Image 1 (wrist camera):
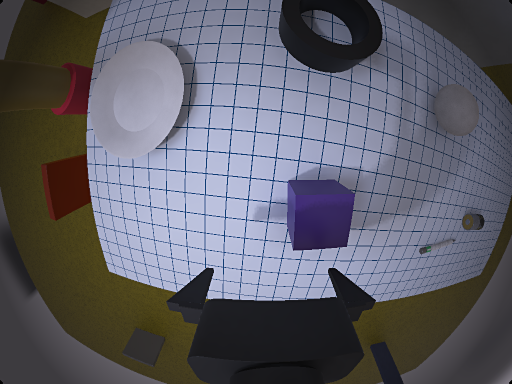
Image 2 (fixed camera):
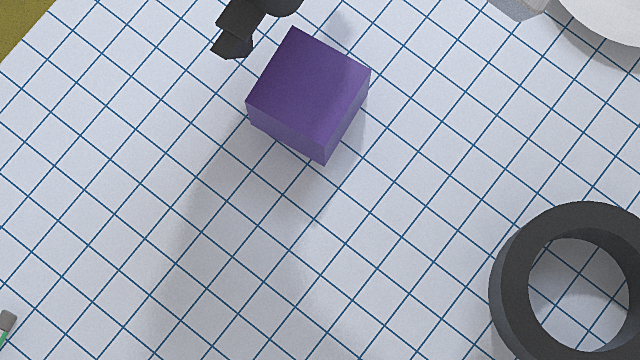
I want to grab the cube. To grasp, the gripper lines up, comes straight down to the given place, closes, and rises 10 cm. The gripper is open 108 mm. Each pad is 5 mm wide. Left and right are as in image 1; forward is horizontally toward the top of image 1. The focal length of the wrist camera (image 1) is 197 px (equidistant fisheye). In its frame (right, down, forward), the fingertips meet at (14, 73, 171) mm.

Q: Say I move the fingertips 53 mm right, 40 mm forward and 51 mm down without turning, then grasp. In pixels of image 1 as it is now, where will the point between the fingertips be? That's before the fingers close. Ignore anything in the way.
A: (319, 211)

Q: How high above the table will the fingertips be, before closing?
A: 30 mm

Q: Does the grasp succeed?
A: Yes.
